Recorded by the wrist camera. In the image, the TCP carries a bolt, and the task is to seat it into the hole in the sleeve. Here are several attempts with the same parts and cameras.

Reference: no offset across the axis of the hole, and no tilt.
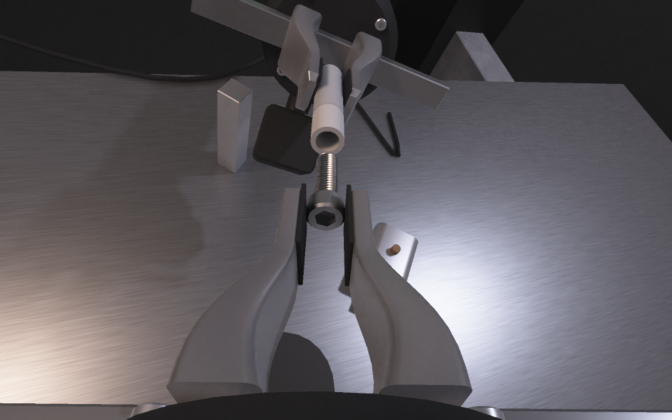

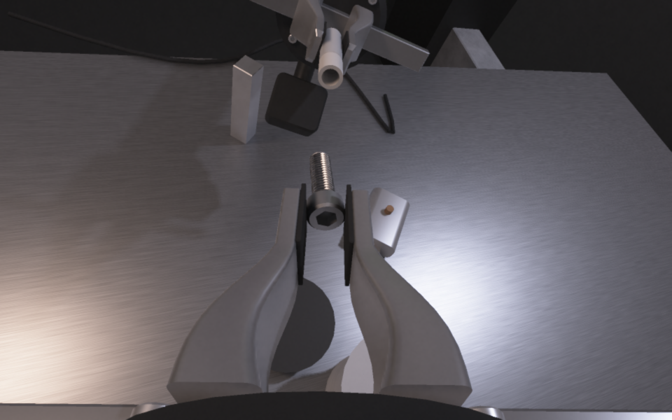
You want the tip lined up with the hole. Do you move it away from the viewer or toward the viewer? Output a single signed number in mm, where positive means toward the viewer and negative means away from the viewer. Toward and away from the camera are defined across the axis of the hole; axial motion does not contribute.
-2.6

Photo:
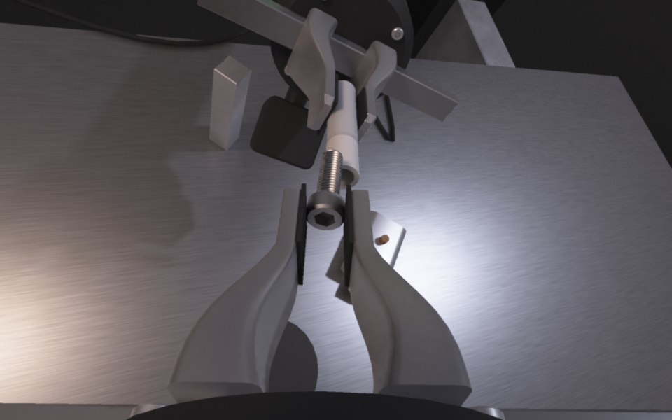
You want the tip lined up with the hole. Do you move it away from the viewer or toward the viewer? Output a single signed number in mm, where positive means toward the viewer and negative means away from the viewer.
-8.4

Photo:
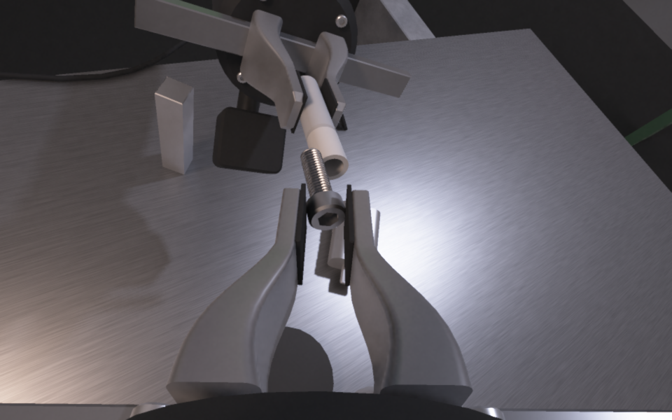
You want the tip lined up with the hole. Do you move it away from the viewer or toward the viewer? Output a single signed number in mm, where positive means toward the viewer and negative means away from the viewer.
-9.6

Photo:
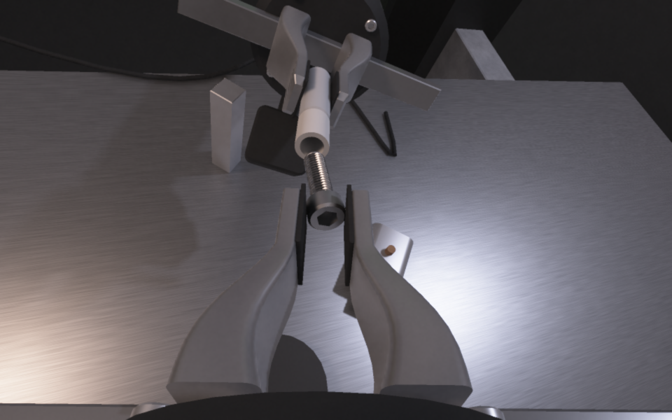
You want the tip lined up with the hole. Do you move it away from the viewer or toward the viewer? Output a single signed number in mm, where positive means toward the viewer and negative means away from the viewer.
-0.9
